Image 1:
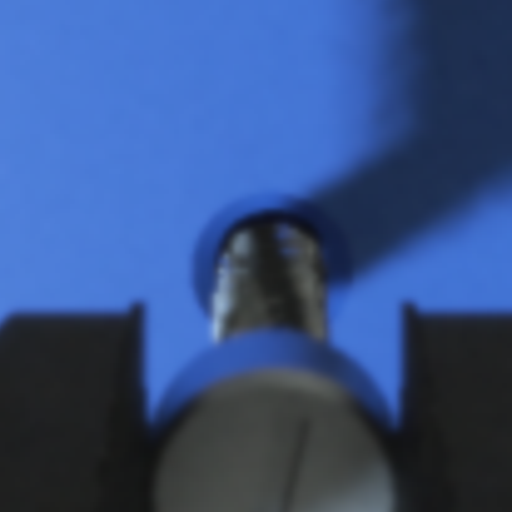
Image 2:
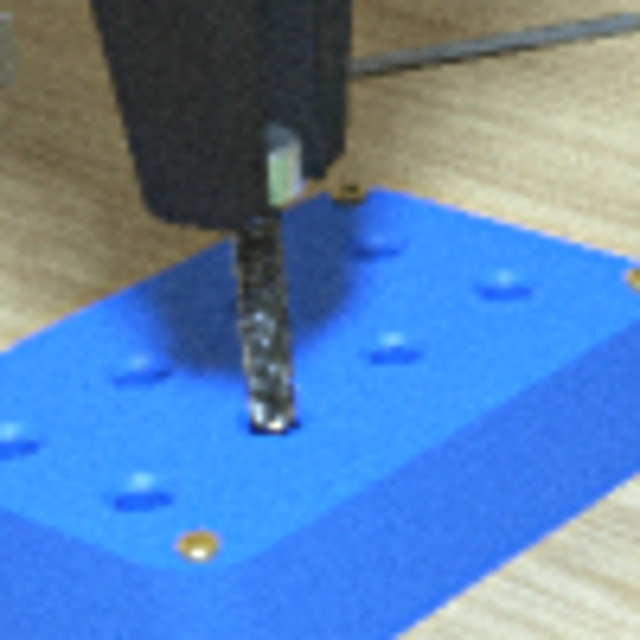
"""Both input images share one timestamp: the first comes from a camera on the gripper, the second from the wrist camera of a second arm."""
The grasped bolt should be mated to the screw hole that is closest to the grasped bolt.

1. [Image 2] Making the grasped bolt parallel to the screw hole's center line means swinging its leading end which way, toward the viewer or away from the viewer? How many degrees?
0°
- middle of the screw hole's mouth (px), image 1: (271, 271)
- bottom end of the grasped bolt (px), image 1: (271, 273)
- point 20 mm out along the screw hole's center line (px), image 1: (271, 386)
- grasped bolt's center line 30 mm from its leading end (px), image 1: (273, 460)
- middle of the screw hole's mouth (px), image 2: (273, 417)
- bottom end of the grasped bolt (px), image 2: (273, 416)
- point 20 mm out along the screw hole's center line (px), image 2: (258, 262)
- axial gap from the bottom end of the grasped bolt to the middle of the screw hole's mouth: 0.2 mm
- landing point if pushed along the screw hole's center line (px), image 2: (273, 418)
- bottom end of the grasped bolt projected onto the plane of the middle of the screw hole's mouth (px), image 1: (271, 272)
